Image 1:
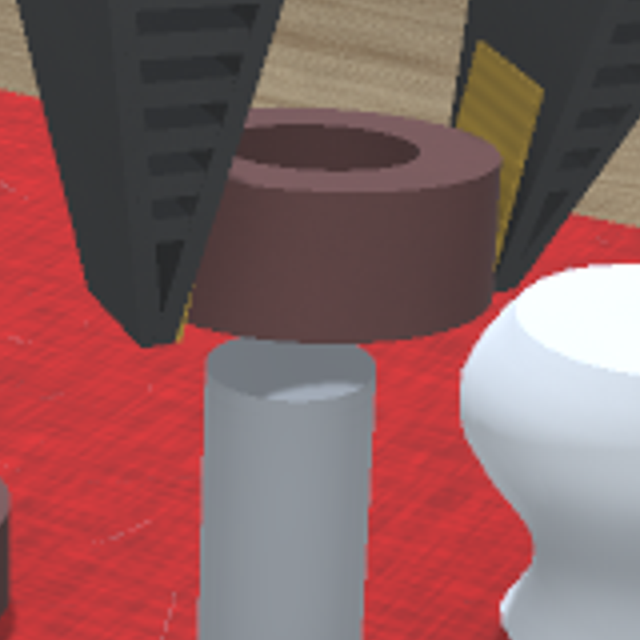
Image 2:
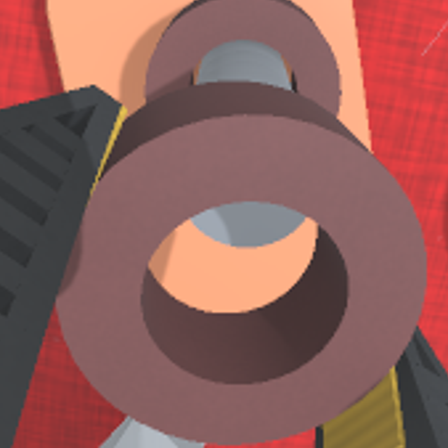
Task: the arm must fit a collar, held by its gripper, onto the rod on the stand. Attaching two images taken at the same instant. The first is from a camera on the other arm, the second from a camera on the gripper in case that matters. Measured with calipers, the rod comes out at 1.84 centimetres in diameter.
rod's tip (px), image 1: (291, 365)
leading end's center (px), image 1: (312, 290)
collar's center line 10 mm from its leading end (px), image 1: (316, 198)
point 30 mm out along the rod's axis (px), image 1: (302, 101)
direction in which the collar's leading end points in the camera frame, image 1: [-0.07, 0.97, 0.24]
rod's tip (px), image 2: (247, 184)
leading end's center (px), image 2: (230, 236)
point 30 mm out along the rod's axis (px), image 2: (254, 302)
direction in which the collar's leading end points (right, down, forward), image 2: [-0.18, -0.26, 0.95]
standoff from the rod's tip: 10 mm
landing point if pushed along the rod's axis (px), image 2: (230, 203)
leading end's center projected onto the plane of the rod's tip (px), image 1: (308, 377)
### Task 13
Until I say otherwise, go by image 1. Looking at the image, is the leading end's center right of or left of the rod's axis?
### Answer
right
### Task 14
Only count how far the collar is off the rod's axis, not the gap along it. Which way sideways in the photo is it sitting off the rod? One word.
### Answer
right
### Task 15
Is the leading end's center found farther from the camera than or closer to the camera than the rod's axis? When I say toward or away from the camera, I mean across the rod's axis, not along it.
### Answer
closer
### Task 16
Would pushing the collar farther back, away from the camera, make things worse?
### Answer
No
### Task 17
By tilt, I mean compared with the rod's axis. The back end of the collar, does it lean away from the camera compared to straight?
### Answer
Yes
